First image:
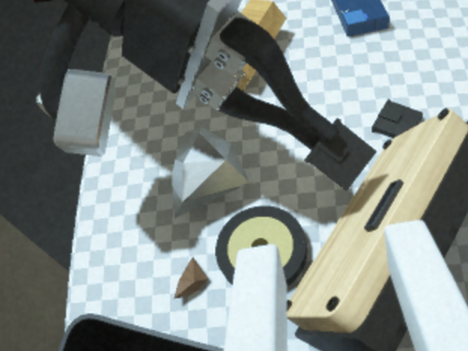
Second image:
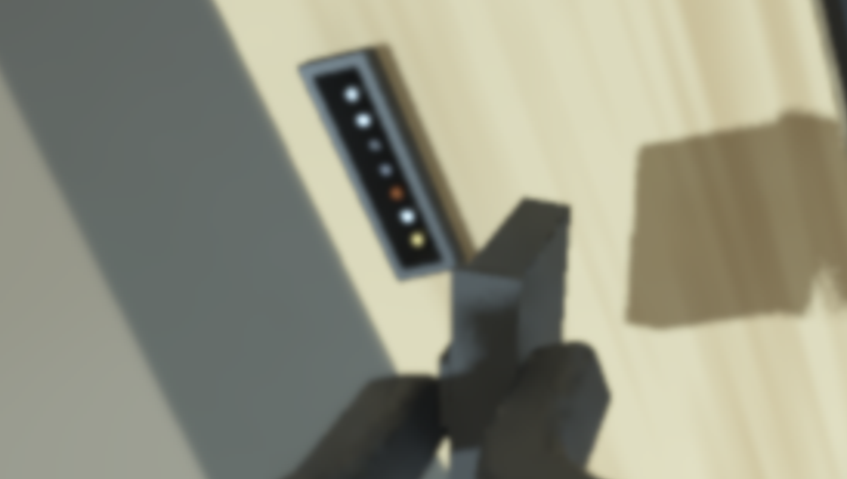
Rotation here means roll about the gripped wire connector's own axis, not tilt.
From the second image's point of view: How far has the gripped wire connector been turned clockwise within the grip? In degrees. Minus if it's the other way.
22
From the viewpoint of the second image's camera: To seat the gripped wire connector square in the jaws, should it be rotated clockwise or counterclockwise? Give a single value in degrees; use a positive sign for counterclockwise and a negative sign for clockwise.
22
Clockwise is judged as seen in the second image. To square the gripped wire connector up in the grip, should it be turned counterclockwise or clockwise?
Counterclockwise
